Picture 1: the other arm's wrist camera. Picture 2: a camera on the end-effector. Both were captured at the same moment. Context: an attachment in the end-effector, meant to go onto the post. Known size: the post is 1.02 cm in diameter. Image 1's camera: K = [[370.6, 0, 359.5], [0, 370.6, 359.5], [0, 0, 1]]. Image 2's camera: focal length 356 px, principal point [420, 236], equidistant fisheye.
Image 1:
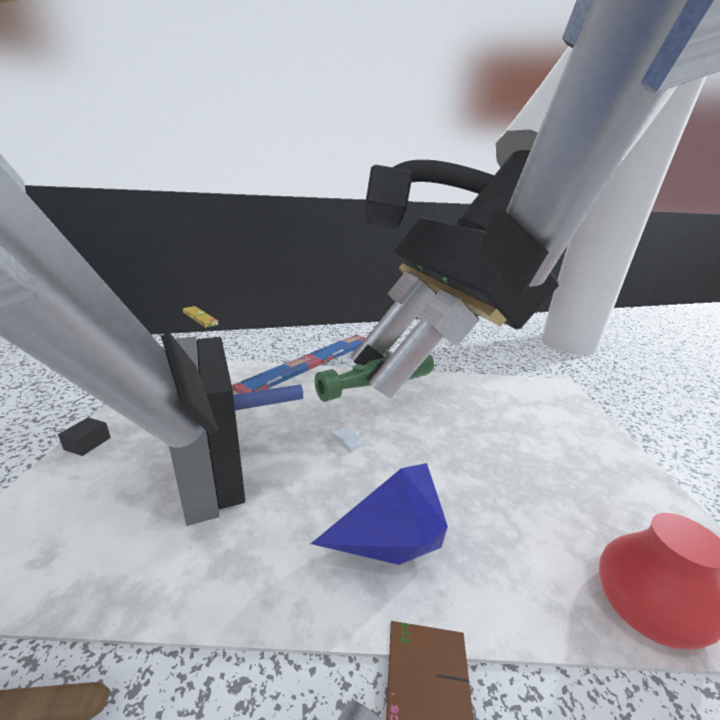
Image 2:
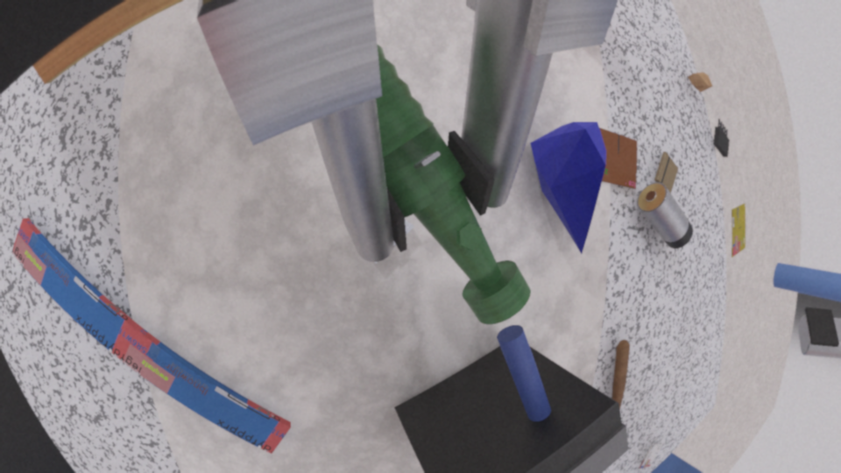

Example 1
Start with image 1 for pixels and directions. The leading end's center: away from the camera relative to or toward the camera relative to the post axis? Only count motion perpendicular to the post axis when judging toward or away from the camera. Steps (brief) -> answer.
Image 1: leading end at [320, 387], post at [301, 391]
Image 2: leading end at [503, 303], post at [510, 333]
Let g be the gap along the axis, d the offset away from image 1's camera, and s the offset downward in image 1
s ≈ -0.9 mm
In image 1 it looks 13.3 mm out along the axis: 0.98 g - 0.21 d = 13.3
In image 2 it looks 1.7 mm across the axis (right is positive): -0.98 d + 0.19 s = 1.7
Solving: g = 13.2 mm, d = -1.9 mm
Final answer: toward
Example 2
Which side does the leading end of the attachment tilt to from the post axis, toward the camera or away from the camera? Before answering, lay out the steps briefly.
Leading end at [320, 387]
50 mm back along its center line: [380, 372]
If it were straight, that would be at [386, 376]
The difference has a component of 4.3 px away from the camera
At about 0.57 px/mm, that's 4.3 / 0.57 = 7.5 mm
Its back end leans asin(7.5 / 50) = 9° that way, so its leading end points toward the camera
Final answer: toward
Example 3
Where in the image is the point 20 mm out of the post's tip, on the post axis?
[329, 387]
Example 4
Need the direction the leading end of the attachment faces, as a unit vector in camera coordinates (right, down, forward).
[-0.84, 0.19, -0.51]
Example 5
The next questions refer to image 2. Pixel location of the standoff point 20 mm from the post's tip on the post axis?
[492, 287]
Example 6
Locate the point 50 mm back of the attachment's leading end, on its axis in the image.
[424, 180]
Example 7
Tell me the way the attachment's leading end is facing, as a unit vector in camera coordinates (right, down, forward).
[0.55, 0.80, 0.24]
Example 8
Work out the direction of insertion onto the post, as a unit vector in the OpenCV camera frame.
[0.40, 0.89, 0.22]
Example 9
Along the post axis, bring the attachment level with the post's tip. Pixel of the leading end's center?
[515, 333]
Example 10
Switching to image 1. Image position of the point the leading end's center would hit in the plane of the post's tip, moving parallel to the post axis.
[302, 390]
